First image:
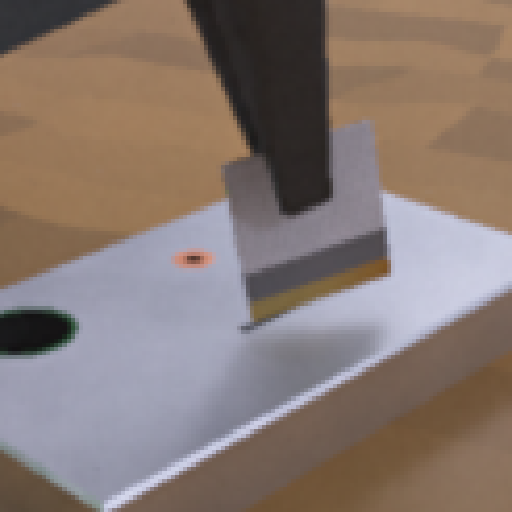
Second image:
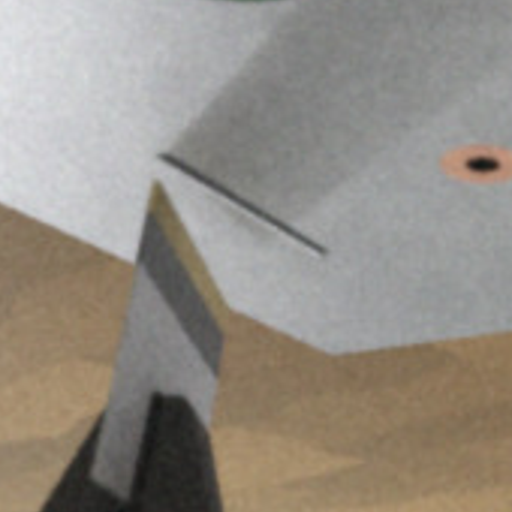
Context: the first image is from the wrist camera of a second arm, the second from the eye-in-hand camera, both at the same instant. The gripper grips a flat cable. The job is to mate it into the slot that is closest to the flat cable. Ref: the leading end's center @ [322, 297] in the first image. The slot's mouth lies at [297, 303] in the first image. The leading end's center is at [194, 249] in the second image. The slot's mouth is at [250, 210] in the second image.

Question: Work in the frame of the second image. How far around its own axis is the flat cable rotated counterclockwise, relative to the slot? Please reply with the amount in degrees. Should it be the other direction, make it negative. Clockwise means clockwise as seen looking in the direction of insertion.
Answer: -23
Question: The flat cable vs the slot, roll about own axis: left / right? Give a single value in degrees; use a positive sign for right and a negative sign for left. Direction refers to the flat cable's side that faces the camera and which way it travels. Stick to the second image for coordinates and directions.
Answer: 23
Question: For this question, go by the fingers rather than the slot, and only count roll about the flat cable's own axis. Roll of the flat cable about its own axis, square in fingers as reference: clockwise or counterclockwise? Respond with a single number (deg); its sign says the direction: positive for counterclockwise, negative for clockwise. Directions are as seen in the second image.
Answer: 0
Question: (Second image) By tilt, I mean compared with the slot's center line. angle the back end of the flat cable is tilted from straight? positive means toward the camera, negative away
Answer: +8°
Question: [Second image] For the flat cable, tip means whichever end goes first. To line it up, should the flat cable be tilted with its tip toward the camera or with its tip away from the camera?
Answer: Tilt it 8° with its tip toward the camera.
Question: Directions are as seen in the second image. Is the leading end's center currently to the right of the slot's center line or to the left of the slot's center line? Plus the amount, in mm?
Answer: Left, 5.6 mm
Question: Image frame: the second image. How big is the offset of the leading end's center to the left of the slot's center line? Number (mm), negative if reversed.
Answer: 5.6
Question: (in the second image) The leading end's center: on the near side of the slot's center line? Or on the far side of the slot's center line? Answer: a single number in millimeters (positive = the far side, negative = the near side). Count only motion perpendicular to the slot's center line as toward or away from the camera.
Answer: 4.2
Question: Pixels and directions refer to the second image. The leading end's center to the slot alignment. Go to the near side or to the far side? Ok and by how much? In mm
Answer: Near side, 4.2 mm
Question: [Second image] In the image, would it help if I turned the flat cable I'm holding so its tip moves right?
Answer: No
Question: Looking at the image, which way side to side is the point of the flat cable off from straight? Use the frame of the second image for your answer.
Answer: Right
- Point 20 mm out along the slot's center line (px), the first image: [296, 207]
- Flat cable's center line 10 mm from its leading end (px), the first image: [315, 250]
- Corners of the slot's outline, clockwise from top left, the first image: [238, 329], [346, 277], [353, 279], [245, 332]
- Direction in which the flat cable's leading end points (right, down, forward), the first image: [0.14, 0.81, 0.57]
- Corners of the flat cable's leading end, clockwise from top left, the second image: [153, 182], [161, 182], [228, 305], [222, 305]
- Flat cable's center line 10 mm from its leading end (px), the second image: [180, 328]
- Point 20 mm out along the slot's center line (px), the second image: [233, 380]
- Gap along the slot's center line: 3.9 mm
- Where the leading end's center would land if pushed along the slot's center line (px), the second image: [198, 218]
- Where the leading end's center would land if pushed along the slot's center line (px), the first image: [322, 315]
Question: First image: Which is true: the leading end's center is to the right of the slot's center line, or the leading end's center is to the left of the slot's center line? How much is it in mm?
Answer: Right, 4.7 mm
